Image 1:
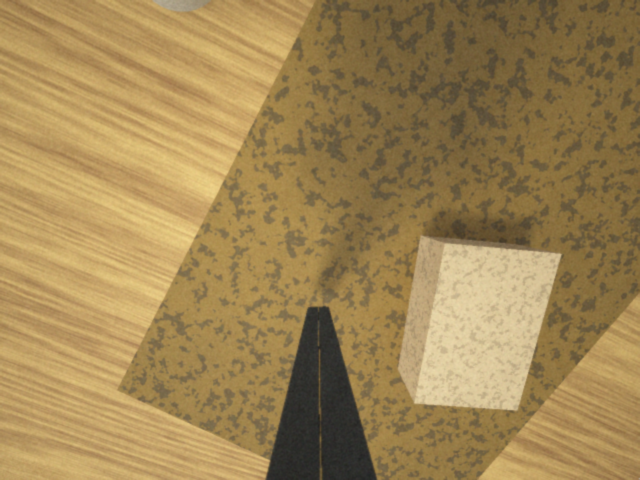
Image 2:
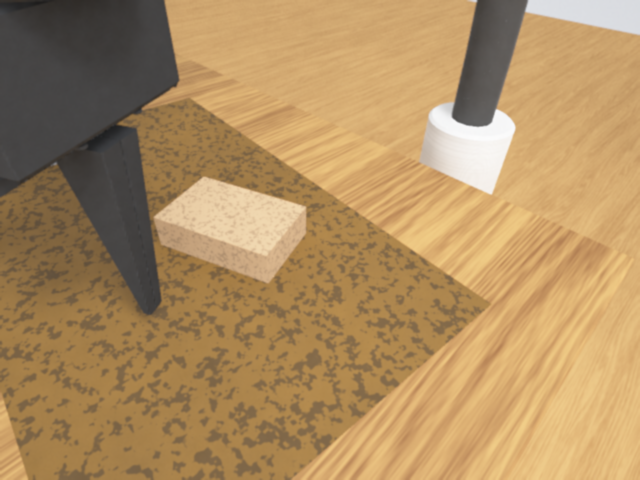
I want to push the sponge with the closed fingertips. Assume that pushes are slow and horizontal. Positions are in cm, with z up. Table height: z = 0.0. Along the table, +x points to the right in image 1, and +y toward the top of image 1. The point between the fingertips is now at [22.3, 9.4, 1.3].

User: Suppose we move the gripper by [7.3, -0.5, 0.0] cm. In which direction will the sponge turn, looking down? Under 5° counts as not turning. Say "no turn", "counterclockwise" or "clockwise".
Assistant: no turn
